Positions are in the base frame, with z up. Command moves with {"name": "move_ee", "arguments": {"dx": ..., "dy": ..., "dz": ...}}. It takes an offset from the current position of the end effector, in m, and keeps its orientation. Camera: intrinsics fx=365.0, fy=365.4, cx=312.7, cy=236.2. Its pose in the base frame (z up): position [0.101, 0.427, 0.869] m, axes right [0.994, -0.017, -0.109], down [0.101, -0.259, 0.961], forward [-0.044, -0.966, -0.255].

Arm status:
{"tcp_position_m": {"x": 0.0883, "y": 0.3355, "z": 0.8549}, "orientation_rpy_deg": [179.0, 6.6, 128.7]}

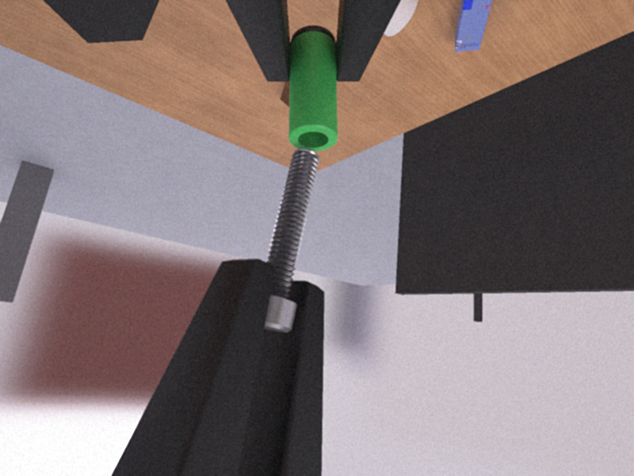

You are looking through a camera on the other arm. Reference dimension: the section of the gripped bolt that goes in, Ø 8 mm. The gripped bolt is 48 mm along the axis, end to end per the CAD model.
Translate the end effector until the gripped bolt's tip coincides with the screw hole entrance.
{"name": "move_ee", "arguments": {"dx": 0.0017, "dy": 0.0040, "dz": -0.0029}}
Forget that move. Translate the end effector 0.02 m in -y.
{"name": "move_ee", "arguments": {"dx": 0.0000, "dy": -0.0200, "dz": 0.0000}}
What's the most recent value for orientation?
[179.0, 6.6, 128.7]
